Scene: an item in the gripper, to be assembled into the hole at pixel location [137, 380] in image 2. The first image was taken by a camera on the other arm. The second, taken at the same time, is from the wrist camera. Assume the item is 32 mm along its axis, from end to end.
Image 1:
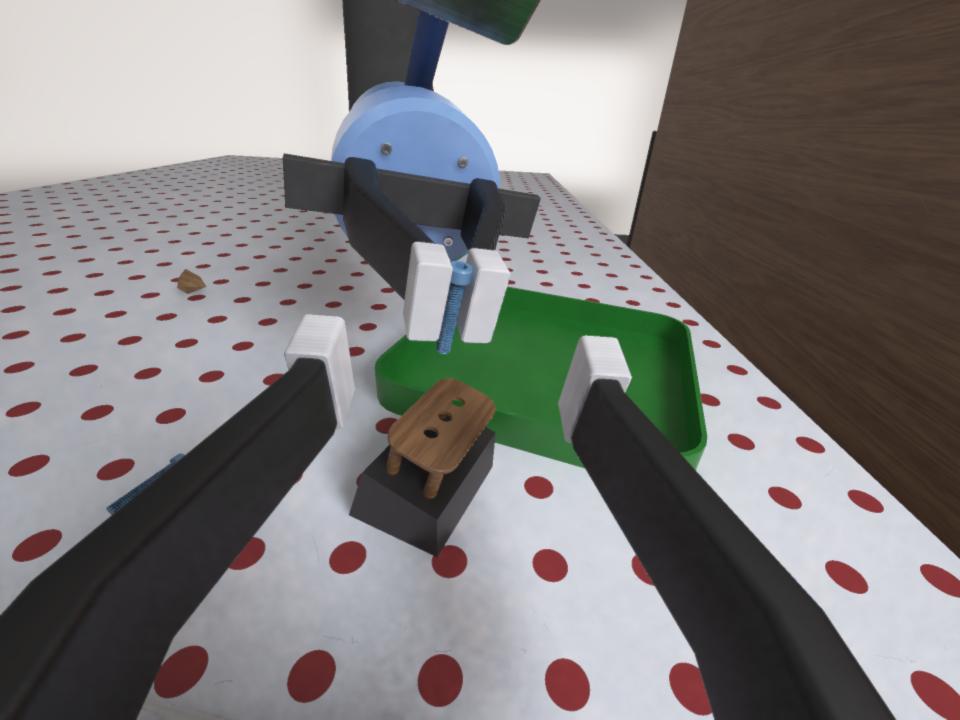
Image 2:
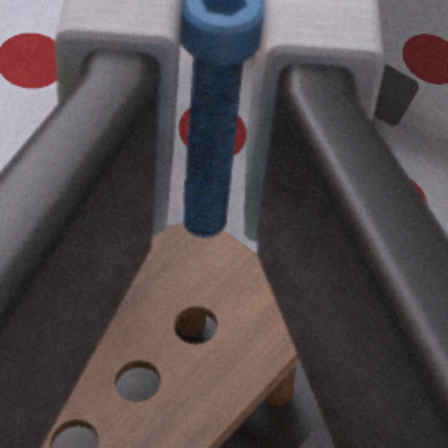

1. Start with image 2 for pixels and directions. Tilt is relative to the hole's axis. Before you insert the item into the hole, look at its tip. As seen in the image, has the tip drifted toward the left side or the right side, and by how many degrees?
The left side, 3 degrees
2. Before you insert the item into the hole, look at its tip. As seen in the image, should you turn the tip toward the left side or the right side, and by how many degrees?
The right side, 3 degrees
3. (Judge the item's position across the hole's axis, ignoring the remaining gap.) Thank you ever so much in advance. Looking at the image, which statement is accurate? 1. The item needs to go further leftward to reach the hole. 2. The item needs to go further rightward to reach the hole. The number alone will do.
1
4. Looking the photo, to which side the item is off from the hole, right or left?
Right
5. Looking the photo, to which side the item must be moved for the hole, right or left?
Left
